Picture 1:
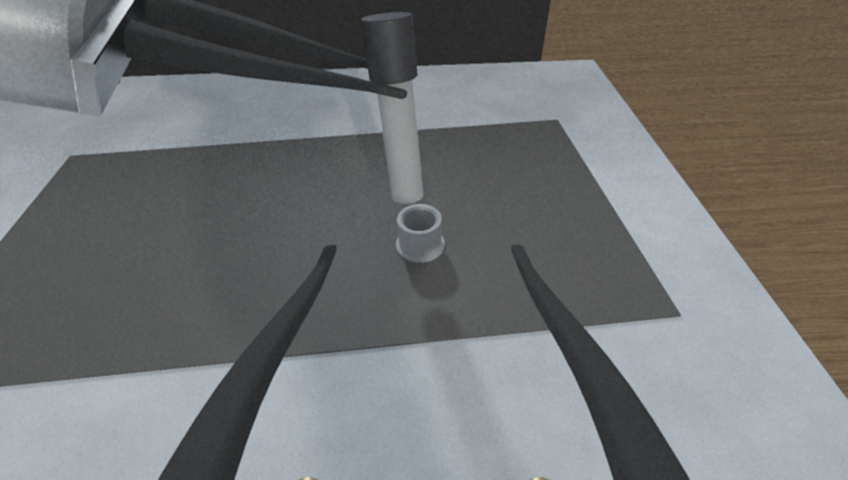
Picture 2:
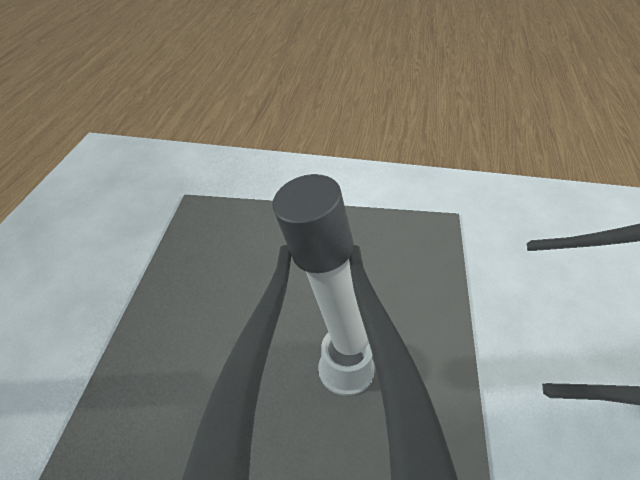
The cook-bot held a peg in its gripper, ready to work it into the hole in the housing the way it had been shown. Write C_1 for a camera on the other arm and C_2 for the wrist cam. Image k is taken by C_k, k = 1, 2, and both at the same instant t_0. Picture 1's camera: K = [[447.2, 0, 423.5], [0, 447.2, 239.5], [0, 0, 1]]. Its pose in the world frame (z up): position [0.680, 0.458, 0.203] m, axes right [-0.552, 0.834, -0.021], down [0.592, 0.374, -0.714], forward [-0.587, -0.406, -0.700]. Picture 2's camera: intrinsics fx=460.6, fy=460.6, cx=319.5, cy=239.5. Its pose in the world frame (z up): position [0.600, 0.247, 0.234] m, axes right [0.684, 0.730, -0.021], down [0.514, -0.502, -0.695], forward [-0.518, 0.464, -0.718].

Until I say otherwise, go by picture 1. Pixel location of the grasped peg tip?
[407, 195]
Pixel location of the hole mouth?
[419, 218]
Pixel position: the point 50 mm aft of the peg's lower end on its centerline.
[397, 109]
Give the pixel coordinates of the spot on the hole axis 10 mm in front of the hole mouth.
[418, 205]
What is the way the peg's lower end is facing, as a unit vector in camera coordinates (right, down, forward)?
[0.08, 0.83, 0.56]
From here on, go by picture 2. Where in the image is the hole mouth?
[347, 347]
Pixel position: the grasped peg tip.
[351, 338]
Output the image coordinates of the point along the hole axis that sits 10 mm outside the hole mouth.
[347, 337]
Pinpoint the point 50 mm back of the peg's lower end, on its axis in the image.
[330, 274]
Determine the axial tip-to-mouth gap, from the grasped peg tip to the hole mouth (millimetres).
19.6 mm
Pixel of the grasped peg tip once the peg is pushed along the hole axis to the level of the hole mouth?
[350, 358]
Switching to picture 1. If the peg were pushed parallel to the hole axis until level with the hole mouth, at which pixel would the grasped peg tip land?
[409, 221]
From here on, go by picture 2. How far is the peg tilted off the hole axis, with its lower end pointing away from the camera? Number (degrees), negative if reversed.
+2
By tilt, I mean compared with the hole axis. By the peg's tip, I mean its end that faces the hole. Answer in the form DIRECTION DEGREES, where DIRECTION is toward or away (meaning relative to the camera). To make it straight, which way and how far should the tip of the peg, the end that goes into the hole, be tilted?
toward 2
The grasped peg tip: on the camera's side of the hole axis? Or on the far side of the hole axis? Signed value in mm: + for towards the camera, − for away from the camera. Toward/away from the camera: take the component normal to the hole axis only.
+6.4
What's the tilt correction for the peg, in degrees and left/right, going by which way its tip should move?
11° left
